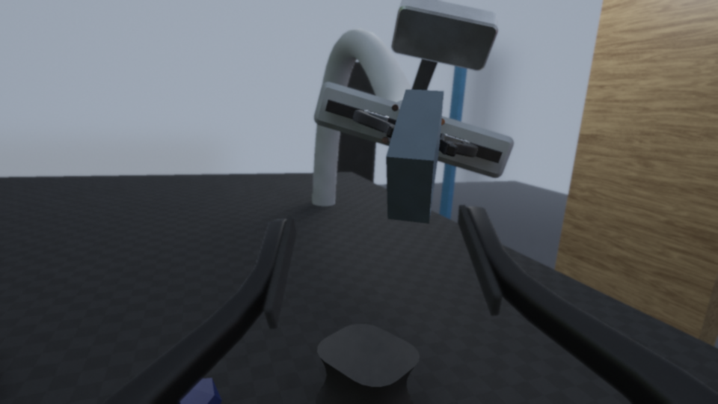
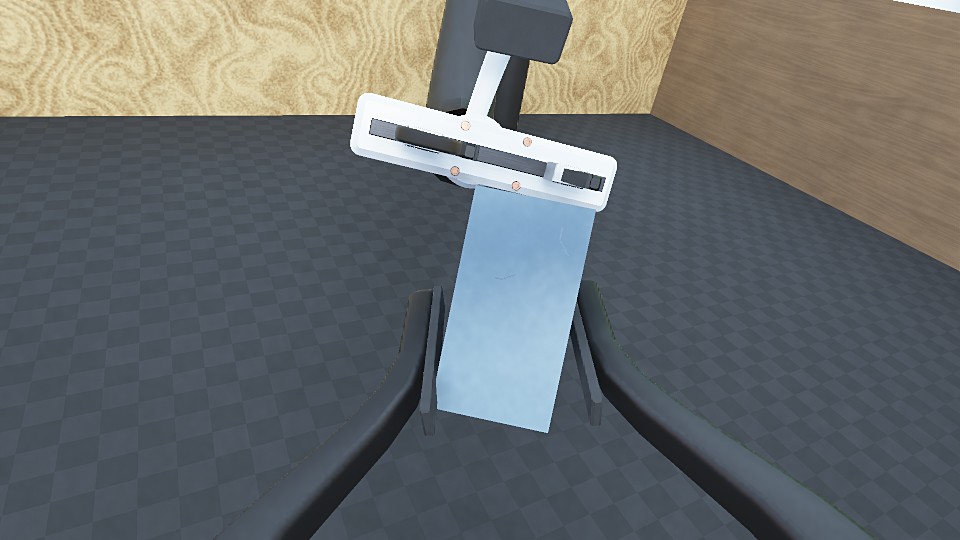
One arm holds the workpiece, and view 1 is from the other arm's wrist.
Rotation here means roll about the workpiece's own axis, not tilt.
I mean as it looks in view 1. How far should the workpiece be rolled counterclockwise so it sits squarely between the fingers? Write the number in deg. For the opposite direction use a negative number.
-15.7
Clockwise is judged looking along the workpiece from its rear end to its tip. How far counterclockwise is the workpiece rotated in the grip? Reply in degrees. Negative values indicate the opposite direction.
-15.7
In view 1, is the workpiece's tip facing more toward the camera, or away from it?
toward
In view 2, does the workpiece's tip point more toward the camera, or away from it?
away
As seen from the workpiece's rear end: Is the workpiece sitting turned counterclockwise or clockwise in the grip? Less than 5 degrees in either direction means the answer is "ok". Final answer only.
clockwise
